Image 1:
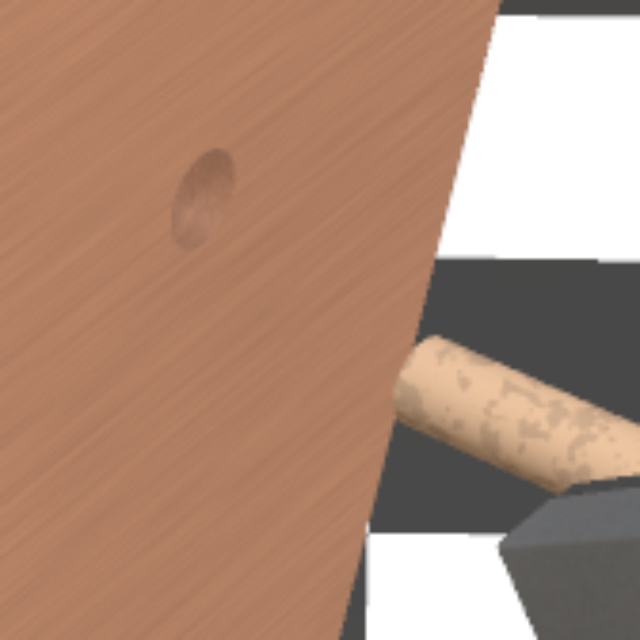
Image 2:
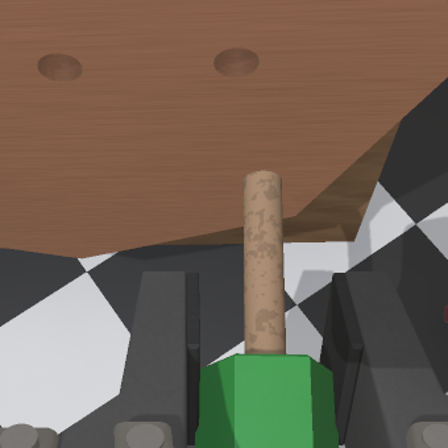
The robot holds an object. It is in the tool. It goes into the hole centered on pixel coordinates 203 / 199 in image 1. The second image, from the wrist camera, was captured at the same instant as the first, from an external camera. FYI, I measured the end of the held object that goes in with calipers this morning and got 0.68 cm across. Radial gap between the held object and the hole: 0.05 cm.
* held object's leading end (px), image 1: (420, 379)
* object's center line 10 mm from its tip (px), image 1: (534, 431)
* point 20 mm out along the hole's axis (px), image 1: (433, 297)
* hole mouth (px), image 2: (236, 62)
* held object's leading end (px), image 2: (262, 180)
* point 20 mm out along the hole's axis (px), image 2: (239, 166)
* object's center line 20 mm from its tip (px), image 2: (264, 286)
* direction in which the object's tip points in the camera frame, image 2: [0.02, -0.94, 0.33]
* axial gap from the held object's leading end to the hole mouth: 16 mm
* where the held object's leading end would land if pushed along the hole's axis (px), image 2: (259, 102)
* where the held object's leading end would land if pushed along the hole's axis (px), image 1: (240, 301)
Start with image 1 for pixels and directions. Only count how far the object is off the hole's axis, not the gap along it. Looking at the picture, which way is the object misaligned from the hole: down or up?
Down
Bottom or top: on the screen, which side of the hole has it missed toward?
bottom
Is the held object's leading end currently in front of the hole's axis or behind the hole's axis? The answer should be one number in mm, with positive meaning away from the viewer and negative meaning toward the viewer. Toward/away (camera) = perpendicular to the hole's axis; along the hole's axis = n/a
+11
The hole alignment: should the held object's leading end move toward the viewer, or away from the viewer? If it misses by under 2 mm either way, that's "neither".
toward
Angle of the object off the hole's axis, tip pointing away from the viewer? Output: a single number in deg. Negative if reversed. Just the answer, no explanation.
+0.7
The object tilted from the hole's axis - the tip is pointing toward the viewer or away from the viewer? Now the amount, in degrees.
0.7 degrees away
